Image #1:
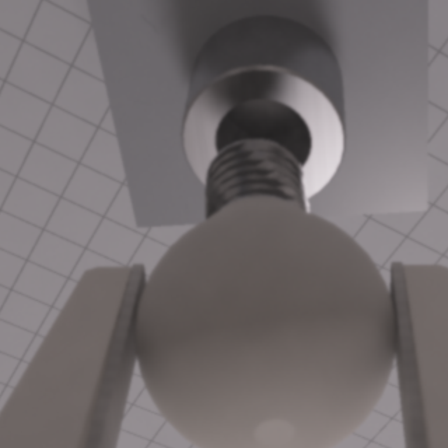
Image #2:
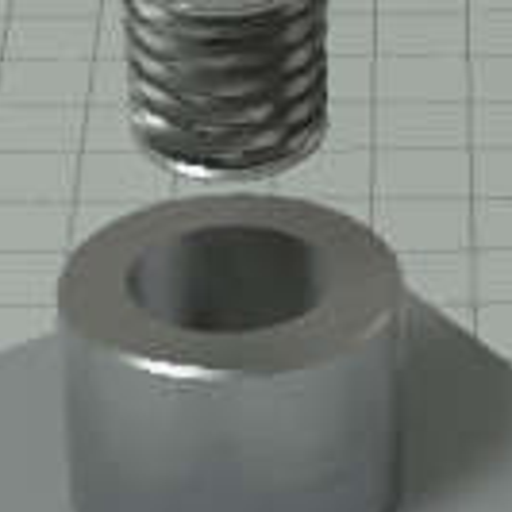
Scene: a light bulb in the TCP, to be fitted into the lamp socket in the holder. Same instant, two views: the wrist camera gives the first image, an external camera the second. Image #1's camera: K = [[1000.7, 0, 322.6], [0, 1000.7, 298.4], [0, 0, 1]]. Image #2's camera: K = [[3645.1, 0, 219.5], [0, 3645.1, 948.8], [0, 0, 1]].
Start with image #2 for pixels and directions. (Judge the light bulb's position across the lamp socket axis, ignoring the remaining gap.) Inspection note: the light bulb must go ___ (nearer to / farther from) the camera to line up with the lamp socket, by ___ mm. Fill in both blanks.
Nearer to, 1 mm
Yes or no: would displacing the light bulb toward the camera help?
Yes
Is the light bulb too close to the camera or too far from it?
Too far
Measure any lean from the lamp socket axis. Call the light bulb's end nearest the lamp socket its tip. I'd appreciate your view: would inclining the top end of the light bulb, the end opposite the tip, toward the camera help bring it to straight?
No
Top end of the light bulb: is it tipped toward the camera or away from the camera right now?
toward
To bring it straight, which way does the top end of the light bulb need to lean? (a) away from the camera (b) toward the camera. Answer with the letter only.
a
